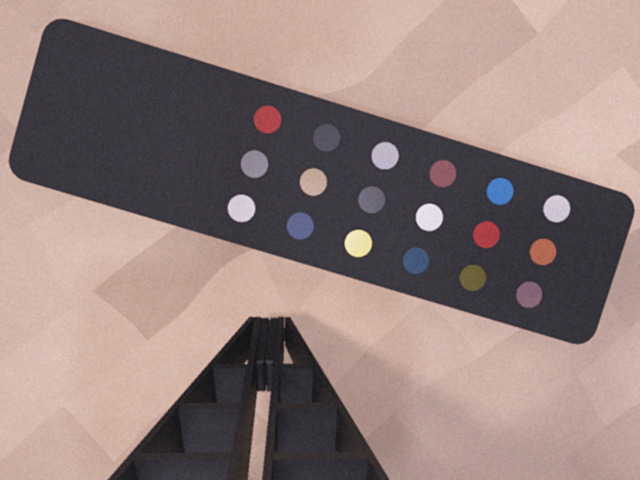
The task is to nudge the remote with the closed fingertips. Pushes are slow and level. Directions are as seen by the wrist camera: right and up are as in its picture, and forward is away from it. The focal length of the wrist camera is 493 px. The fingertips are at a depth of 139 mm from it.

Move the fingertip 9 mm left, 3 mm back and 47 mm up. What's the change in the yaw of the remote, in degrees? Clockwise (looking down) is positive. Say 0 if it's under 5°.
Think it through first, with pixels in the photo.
The push goes from (270, 331) to (238, 163).
In the photo, it goes mostly up.
The center of mass is at (326, 188).
The push's line passes left of the center of mass.
Pushing up, left of the center of mass, turns it clockwise.
Answer: 18

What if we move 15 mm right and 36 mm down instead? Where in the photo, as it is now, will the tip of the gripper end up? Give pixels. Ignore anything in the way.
(323, 459)

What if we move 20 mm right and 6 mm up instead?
(339, 311)

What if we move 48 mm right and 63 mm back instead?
(537, 406)

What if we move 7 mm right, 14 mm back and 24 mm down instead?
(292, 436)
